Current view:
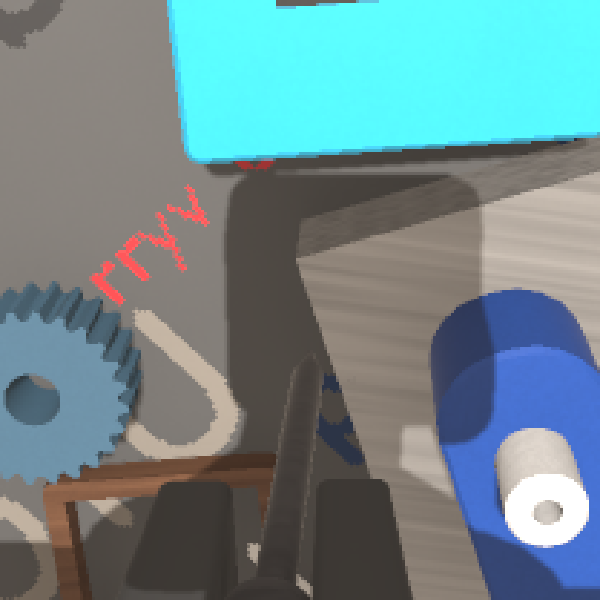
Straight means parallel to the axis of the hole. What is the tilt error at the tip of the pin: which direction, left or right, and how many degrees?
Right, 2°
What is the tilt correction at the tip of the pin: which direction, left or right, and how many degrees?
Left, 2°
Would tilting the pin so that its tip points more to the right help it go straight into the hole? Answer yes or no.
no
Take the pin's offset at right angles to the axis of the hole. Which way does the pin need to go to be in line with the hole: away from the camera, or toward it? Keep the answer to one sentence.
It needs to go away from the camera.
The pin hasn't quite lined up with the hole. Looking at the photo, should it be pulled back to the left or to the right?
It should be pulled back to the right.
